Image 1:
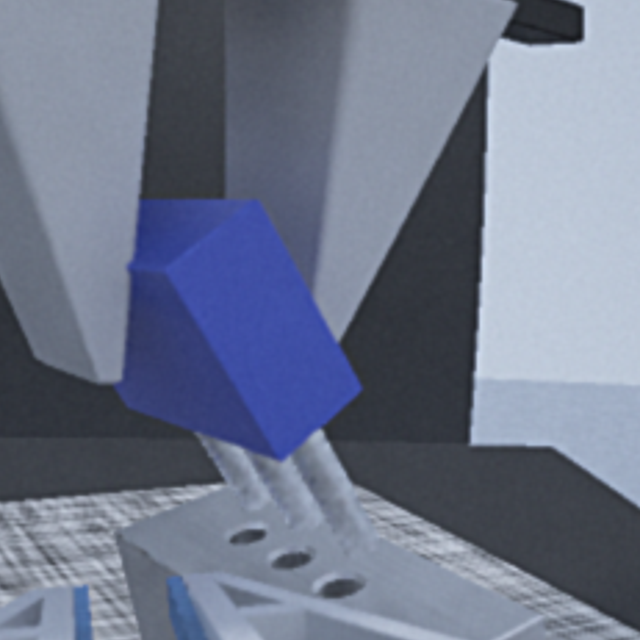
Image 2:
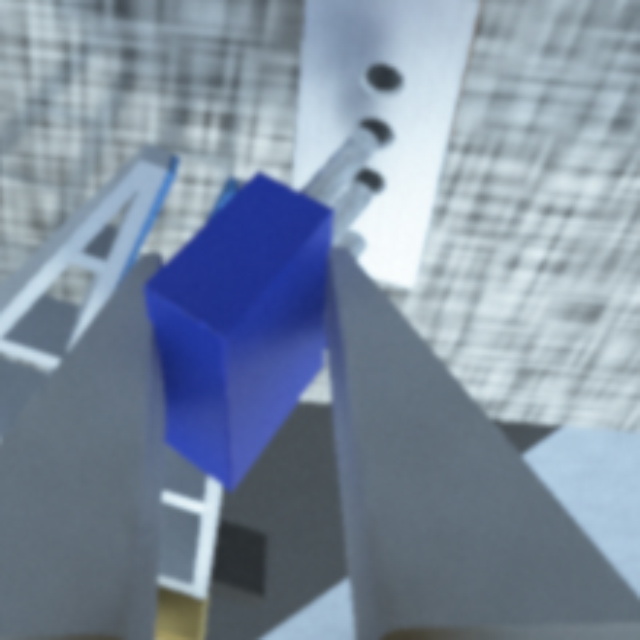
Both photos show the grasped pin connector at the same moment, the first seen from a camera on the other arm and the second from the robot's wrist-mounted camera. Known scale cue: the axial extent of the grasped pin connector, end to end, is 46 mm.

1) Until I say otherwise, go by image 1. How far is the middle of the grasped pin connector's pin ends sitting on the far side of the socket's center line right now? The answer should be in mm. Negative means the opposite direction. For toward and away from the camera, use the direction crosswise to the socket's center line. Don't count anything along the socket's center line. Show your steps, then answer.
Image 1: tip at [307, 521], socket at [290, 557]
Image 2: tip at [360, 192], socket at [374, 133]
Let g be the gap along the axis, d the offset away from image 1's camera, and s the offset to the right in image 1
s ≈ 3.1 mm
In image 1 it looks 4.3 mm out along the axis: 0.9 g + 0.44 d = 4.3
In image 2 it looks 10.2 mm out along the axis: 0.68 g - 0.66 d + 0.31 s = 10.2
Solving: g = 7.7 mm, d = -6.0 mm
Final answer: -6.0
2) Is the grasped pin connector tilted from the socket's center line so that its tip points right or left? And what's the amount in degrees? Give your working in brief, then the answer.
Tip at [307, 521]
30 mm back along its center line: [198, 340]
If it were straight, that would be at [265, 302]
The difference has a component of 73.3 px left
At about 8.22 px/mm, that's 73.3 / 8.22 = 8.9 mm
Its tail end leans asin(8.9 / 30) = 17° that way, so its tip points right
Final answer: 17° right
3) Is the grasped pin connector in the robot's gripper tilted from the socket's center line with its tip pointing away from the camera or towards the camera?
away
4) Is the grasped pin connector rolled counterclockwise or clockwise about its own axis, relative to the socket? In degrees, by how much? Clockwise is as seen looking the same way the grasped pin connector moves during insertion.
3° counterclockwise
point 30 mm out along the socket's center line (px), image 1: [251, 353]
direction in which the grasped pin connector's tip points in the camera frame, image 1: [0.51, 0.73, 0.46]
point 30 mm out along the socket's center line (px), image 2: [339, 270]
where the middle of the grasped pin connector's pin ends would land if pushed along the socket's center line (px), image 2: [368, 161]
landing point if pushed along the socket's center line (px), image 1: [316, 572]
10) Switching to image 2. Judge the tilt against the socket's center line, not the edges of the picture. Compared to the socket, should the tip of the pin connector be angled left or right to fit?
Left.
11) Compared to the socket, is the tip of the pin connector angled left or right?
Right.
